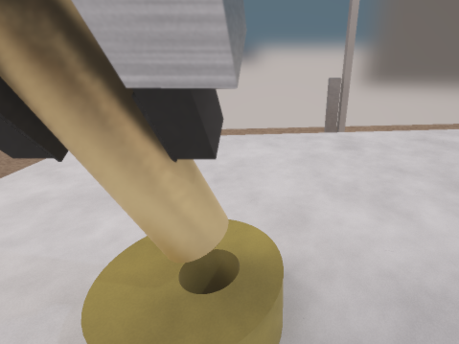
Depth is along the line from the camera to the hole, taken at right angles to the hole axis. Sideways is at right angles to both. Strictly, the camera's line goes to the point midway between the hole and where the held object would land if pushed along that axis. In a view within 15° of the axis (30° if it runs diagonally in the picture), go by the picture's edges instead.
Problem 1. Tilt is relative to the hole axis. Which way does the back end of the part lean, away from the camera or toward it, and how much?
Toward the camera, 5 degrees.
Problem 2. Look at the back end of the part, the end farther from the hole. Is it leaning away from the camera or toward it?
Toward it
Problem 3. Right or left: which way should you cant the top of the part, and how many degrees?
Right, 20 degrees
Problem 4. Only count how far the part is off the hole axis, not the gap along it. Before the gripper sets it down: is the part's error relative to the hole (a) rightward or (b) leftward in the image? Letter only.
b
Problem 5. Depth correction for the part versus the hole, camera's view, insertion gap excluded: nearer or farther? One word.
farther
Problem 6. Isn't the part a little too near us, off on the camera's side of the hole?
Yes
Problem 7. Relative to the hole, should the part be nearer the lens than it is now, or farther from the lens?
Farther
